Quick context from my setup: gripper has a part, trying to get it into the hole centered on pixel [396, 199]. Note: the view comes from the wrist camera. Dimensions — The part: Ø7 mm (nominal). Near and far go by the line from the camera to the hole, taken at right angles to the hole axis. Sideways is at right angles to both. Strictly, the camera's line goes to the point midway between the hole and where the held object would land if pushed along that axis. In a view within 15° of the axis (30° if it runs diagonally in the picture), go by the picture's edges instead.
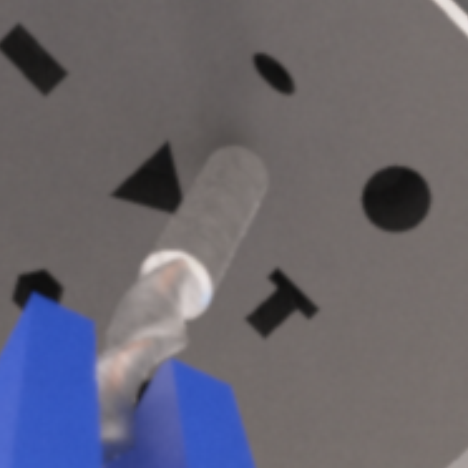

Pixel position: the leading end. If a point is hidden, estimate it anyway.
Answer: (237, 173)
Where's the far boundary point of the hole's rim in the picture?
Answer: (410, 230)
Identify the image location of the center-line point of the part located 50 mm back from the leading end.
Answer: (113, 394)
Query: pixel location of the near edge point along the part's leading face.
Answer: (227, 150)
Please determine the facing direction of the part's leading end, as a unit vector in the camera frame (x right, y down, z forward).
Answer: [0.31, -0.21, 0.93]
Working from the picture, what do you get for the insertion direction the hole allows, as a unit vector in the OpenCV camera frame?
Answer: [0.03, -0.11, 0.99]
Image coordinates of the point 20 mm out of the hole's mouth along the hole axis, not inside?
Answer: (430, 256)
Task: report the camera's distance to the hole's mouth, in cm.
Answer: 20.4 cm
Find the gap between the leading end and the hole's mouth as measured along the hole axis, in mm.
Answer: 3 mm
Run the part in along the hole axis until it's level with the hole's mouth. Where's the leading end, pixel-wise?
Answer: (235, 165)
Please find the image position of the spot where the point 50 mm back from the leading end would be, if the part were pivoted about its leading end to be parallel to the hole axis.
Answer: (286, 341)
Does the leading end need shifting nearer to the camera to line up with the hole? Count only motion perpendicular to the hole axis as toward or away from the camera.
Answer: no
